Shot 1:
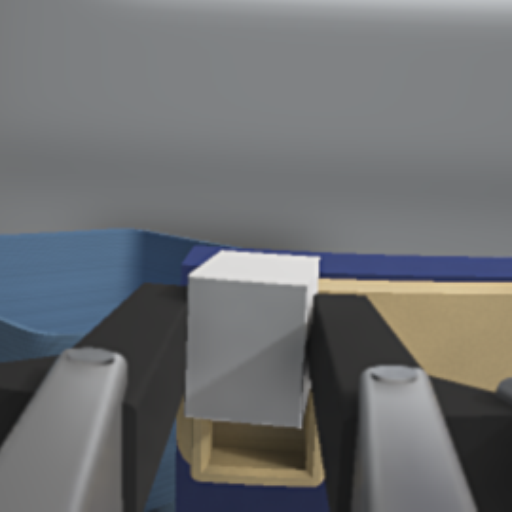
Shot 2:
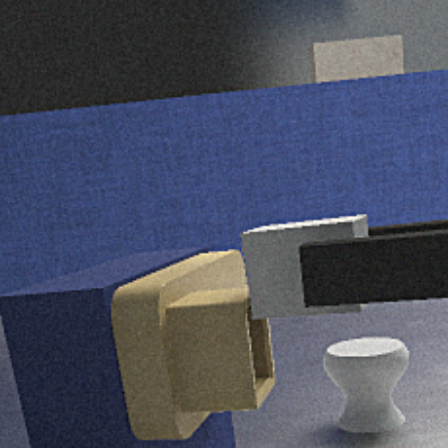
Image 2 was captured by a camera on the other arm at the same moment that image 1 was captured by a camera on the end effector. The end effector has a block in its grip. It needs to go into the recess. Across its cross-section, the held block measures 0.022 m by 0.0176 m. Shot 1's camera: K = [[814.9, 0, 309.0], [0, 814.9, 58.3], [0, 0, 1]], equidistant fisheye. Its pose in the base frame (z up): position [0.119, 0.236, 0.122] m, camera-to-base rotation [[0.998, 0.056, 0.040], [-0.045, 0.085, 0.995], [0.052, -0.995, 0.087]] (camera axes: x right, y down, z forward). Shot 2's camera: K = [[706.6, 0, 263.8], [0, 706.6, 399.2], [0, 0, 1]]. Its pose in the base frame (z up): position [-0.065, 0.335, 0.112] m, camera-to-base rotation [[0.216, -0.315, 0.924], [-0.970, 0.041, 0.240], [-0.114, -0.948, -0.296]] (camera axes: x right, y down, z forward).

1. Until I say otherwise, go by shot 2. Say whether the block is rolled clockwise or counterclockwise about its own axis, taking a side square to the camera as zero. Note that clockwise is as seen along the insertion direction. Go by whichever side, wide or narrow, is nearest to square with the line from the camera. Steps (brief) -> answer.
Across its leading end, its midline runs from (251,229) to (262,312)
Square to the camera, that would run from (253,229) to (261,312)
So it's rolled about 7° counterclockwise
Final answer: counterclockwise
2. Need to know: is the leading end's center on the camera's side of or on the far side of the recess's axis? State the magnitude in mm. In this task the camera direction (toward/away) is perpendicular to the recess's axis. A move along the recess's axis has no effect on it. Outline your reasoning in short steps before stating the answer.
Shot 2: leading end at (257,271), recess at (261,346)
Shot 1: leading end at (267,313), recess at (259,415)
Let g be the gap along the axis, d the offset away from shot 2's camera, and s the offset downward in shot 2
s ≈ -20.1 mm
In shot 2 it looks 0.2 mm out along the axis: 0.97 g + 0.24 d + 0.01 s = 0.2
In shot 1 it looks 0.5 mm across the axis (right is positive): 0.98 d - 0.17 s = 0.5
Solving: g = 1.1 mm, d = -3.0 mm
Final answer: 3.0 mm to the camera's side
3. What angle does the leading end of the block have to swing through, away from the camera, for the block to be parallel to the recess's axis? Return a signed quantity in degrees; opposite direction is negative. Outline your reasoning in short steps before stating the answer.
If it were straight, the block would be seen about 76° from end-on
It's seen about 70° from end-on
Its rear end leans 76 - 70 = 6° towards the camera, so its leading end points away from the camera
Final answer: -6
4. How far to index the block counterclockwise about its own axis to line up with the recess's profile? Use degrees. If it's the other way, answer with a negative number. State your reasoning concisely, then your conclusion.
Across its leading end, its midline runs from (251,229) to (262,312)
Matched to the recess, that would run from (251,229) to (262,312)
So it's rolled about 0°
Final answer: 0
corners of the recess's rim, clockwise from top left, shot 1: (210,354), (312,359), (306,472), (207,467)
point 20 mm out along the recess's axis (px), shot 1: (257,456)
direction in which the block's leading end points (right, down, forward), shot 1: [0.06, 0.11, 0.99]
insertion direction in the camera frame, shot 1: [-0.04, 0.08, 1.00]
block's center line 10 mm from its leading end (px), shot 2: (293,268)
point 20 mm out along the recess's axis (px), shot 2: (333,341)
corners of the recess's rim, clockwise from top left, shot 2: (247,311), (263,298), (272,376), (258,396)
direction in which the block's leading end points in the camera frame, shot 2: [-0.94, 0.02, 0.34]
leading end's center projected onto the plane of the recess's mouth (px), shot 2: (252,272)
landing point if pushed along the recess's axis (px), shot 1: (267,312)
